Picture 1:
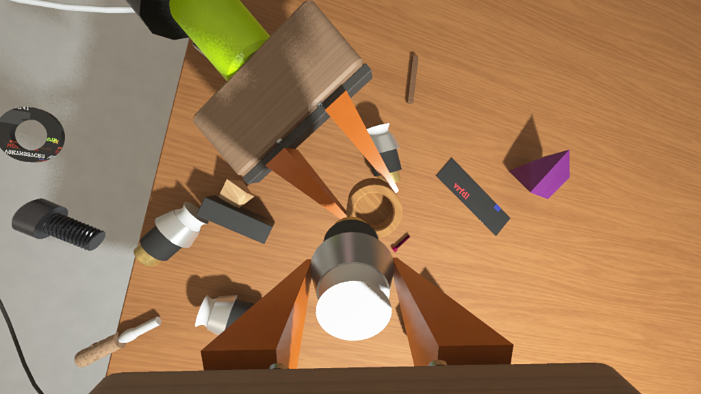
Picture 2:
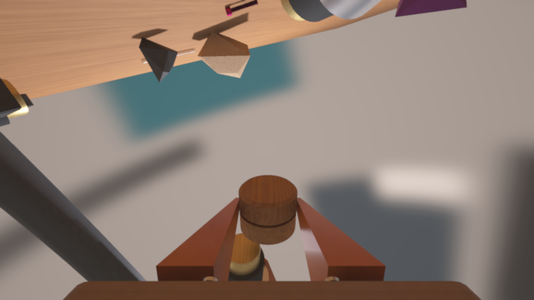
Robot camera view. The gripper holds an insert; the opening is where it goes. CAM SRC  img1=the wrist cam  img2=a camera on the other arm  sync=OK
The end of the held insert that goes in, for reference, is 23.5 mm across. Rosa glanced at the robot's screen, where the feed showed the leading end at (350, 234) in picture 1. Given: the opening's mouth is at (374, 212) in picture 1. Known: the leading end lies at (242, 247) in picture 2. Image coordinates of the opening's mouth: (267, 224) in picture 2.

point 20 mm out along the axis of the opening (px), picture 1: (376, 222)
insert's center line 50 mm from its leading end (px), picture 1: (353, 294)
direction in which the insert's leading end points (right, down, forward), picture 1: [-0.01, -0.36, 0.93]
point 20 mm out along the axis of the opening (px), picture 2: (267, 248)
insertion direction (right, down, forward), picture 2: [0.00, -0.93, -0.36]
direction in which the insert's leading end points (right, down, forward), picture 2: [0.07, -0.87, -0.49]
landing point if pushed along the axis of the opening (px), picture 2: (241, 227)
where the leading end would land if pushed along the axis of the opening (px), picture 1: (351, 225)
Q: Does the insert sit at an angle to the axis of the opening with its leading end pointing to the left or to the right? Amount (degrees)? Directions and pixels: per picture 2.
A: right, 3°
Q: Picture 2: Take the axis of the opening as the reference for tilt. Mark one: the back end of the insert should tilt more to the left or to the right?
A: right
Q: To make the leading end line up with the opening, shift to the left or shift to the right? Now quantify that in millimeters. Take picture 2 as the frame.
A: right, 16.4 mm
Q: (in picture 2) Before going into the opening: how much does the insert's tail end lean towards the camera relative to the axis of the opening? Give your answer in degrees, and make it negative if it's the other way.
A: -8
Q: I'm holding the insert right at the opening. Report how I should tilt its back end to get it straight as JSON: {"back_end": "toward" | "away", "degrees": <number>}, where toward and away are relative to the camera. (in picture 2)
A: {"back_end": "toward", "degrees": 8}
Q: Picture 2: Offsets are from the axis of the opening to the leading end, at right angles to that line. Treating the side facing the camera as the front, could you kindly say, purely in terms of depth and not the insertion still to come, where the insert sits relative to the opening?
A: In front of it
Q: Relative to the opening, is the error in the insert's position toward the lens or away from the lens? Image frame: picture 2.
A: Toward the lens
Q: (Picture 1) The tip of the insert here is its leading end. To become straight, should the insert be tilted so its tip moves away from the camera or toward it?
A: It should be tilted so its tip moves away from the camera.
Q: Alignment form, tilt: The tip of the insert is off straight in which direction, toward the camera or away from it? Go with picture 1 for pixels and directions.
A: The tip is off straight by 9° toward the camera.
